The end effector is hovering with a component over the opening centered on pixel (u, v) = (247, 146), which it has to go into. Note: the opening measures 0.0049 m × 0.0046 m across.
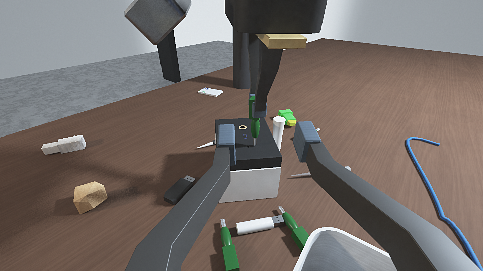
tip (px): x=254, y=144
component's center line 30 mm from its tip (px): x=255, y=119
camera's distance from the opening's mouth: 23.9 cm
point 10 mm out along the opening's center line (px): x=247, y=138
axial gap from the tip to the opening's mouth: 1.8 mm
